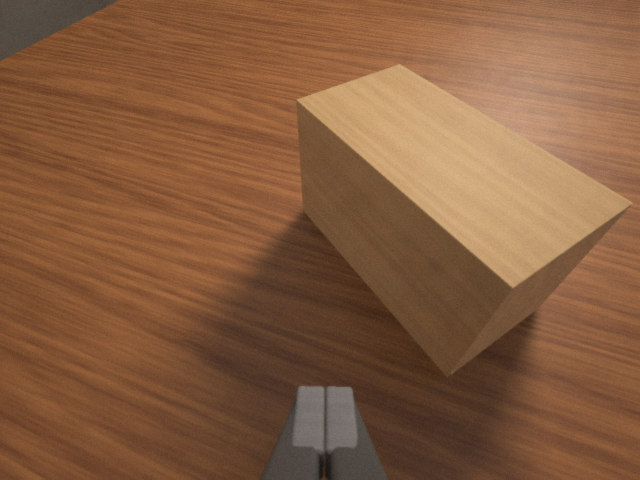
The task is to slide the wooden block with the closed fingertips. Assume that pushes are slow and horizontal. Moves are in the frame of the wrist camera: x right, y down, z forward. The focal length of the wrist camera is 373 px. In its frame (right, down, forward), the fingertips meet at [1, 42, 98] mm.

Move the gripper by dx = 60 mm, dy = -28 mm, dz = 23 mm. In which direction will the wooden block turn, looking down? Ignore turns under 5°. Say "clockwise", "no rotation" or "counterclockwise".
counterclockwise

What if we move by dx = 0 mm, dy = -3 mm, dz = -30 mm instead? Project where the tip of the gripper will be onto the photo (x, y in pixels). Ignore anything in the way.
[326, 451]

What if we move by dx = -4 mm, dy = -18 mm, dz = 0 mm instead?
[309, 329]
